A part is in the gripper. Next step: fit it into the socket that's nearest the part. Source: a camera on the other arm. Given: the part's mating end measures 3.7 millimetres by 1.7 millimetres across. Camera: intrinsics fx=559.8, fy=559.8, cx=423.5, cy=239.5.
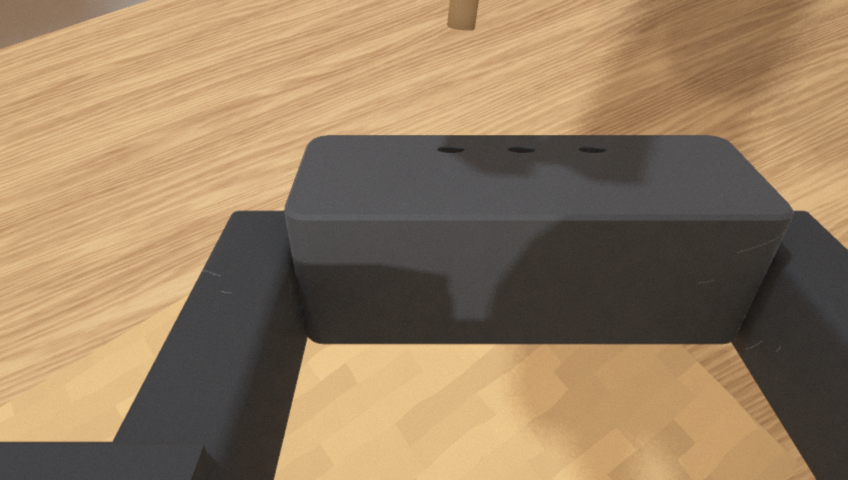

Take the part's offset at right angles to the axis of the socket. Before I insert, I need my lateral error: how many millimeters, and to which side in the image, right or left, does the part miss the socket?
1 mm, right
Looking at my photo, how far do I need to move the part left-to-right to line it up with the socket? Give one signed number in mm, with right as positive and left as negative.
-1 mm
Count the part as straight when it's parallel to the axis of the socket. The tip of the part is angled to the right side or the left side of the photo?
It is angled to the left side.
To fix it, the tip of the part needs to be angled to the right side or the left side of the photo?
It needs to be angled to the right side.
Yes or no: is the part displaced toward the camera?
No
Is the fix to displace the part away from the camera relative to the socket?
No
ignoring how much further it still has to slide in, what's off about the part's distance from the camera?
it's too far
